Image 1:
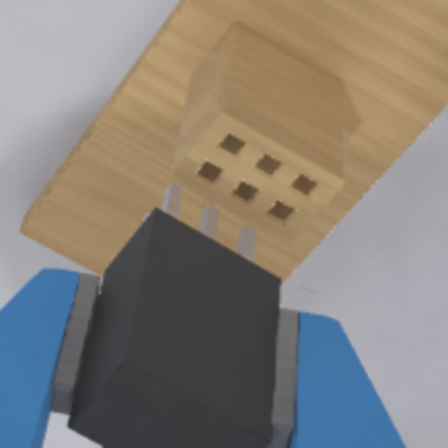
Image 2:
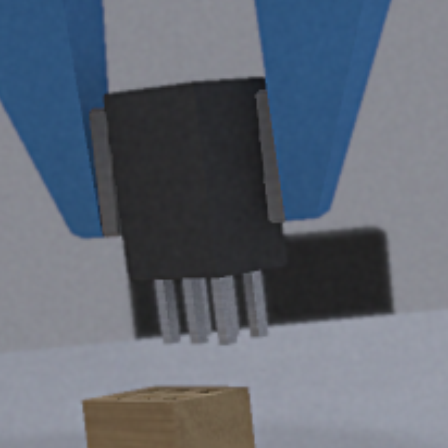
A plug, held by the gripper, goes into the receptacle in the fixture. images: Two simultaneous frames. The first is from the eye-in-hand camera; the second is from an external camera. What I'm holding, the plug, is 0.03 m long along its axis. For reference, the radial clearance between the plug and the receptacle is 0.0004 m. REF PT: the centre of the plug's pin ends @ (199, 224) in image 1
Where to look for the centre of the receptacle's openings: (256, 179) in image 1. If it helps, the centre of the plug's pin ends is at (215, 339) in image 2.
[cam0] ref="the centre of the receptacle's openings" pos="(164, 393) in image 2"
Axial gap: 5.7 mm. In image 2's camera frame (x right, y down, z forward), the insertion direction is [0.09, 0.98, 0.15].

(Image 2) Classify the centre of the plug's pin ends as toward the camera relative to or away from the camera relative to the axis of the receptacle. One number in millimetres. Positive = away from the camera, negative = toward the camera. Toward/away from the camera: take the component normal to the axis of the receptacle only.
0.3
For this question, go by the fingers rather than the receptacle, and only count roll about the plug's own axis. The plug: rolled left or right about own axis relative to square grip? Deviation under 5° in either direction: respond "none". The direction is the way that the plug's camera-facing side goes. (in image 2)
Left
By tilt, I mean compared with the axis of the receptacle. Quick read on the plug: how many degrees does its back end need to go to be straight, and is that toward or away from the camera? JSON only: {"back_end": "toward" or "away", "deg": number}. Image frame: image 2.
{"back_end": "away", "deg": 2}
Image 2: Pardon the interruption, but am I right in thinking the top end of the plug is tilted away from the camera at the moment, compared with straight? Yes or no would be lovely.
No
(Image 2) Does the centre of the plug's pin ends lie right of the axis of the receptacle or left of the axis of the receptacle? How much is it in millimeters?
Right, 6.7 mm
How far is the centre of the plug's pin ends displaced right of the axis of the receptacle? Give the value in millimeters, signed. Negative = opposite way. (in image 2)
6.7
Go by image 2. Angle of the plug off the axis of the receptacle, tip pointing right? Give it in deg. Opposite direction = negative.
1
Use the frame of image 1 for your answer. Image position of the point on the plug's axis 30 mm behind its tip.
(167, 436)
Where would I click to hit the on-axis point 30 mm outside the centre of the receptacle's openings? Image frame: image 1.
(238, 384)
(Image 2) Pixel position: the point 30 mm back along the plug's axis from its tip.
(183, 85)
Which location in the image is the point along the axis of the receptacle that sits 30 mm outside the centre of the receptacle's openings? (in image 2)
(135, 139)
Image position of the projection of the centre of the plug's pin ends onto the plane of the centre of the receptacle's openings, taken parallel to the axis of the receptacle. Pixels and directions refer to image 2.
(220, 387)
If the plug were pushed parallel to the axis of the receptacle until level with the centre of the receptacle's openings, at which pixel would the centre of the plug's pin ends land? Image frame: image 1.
(204, 191)
